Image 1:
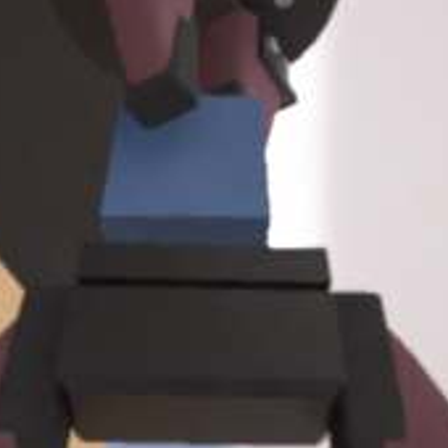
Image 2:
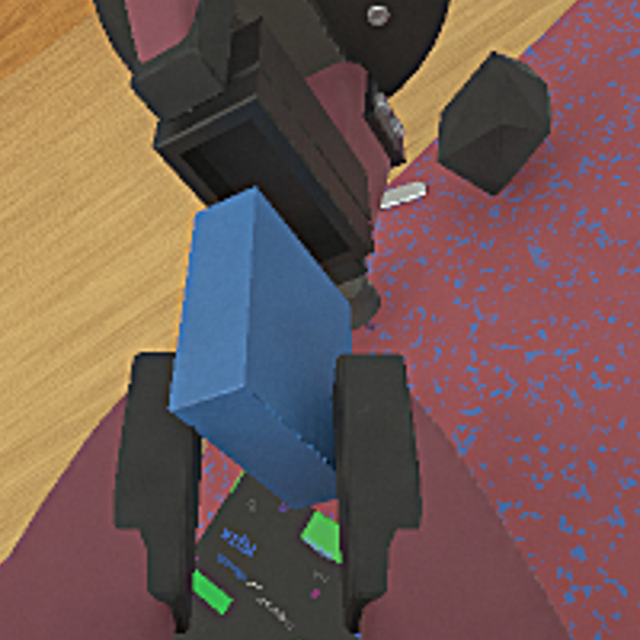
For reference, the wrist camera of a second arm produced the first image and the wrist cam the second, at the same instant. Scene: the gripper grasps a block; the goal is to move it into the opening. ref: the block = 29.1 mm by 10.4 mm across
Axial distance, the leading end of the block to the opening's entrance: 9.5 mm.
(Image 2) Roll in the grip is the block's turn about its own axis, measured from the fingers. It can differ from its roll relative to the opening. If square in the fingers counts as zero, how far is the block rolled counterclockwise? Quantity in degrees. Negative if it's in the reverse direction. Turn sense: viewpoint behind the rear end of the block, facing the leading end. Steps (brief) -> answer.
Across its leading end, its midline runs from (248, 271) to (306, 248)
Square in the fingers, that would run from (243, 259) to (310, 260)
So it's rolled about 31° counterclockwise
Answer: 31
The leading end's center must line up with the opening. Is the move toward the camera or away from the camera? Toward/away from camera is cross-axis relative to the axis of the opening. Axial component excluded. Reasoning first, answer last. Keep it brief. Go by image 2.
Image 2: leading end at (276, 260), opening at (270, 205)
Image 1: leading end at (187, 236), opening at (203, 279)
Let g be the gap along the axis, d the offset away from image 2's camera, and s the offset to the right in image 2
s ≈ 1.3 mm
In image 2 it looks 8.5 mm out along the axis: 0.67 g + 0.74 d - 0.01 s = 8.5
In image 1 it looks 7.4 mm out along the axis: 0.81 g - 0.32 d + 0.49 s = 7.4
Solving: g = 9.5 mm, d = 2.9 mm
Answer: toward
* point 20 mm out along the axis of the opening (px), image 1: (205, 191)
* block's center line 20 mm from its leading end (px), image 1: (190, 158)
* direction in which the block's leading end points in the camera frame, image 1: [-0.01, 0.71, -0.70]
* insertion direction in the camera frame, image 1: [-0.01, 0.71, -0.70]
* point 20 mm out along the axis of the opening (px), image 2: (267, 299)
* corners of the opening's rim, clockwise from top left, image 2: (178, 154), (250, 118), (351, 250), (286, 276)
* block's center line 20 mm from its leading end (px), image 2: (274, 365)
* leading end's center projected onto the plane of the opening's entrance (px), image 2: (277, 218)
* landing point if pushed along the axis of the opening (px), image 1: (184, 280)
